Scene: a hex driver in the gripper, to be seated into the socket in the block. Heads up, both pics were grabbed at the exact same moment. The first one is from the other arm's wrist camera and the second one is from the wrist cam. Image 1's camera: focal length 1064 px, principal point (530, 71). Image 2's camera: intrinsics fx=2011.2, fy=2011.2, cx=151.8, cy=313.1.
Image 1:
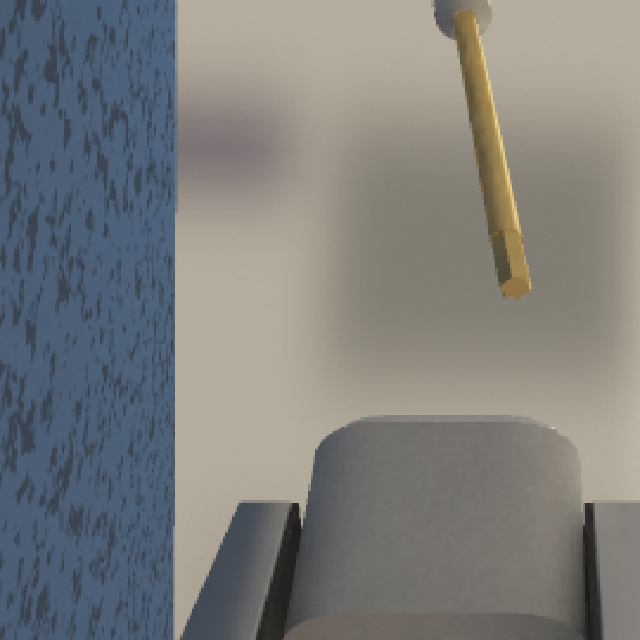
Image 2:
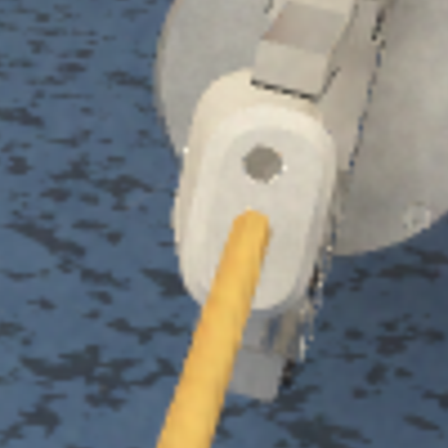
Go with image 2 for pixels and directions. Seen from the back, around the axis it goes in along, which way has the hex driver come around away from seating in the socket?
Clockwise
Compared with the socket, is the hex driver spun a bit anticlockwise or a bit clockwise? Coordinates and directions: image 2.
clockwise
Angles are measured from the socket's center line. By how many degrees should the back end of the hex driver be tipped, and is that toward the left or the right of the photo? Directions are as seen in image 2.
13°, toward the right.
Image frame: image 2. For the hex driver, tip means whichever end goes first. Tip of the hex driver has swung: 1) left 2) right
2
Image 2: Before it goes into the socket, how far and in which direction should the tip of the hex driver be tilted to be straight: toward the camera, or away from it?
2° away from the camera
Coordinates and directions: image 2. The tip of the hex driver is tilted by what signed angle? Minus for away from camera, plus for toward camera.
+2°
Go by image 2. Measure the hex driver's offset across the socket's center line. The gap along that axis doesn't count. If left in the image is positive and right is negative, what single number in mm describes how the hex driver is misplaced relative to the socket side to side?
+3.3 mm
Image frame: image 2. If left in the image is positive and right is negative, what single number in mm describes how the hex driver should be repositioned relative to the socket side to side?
-3.3 mm
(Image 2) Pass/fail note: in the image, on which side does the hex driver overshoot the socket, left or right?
Left
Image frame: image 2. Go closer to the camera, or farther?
Farther.
